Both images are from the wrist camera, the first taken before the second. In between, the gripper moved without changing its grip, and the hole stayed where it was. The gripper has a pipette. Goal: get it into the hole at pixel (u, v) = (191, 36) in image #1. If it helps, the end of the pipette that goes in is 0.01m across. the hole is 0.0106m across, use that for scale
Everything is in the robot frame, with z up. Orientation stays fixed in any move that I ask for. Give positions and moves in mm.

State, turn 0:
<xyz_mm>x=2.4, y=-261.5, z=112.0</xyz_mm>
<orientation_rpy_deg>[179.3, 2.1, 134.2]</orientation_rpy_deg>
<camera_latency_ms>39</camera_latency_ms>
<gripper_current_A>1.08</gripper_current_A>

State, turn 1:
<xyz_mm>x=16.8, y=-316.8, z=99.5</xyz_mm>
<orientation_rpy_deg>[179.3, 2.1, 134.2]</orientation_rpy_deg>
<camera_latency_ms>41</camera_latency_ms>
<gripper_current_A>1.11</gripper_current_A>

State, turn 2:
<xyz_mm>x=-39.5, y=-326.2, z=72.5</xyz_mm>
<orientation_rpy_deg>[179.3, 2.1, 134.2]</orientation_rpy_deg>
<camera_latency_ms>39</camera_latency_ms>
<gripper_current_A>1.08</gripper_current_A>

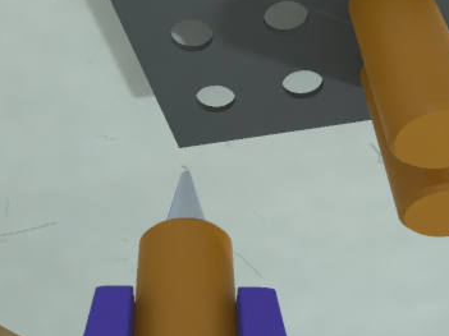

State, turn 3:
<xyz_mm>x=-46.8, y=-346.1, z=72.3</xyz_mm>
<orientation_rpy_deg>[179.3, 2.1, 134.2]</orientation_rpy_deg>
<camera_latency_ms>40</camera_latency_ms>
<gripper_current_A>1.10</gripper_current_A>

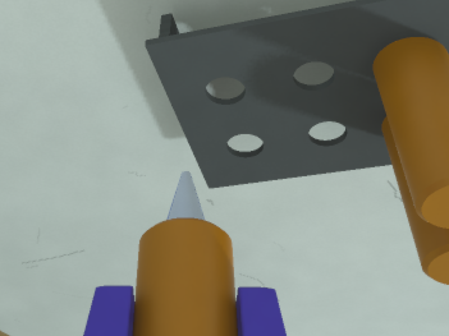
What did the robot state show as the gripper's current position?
x=-46.8, y=-346.1, z=72.3
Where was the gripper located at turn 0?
x=2.4, y=-261.5, z=112.0
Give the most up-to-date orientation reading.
[179.3, 2.1, 134.2]
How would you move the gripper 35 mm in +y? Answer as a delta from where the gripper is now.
x=0.0, y=35.0, z=0.0
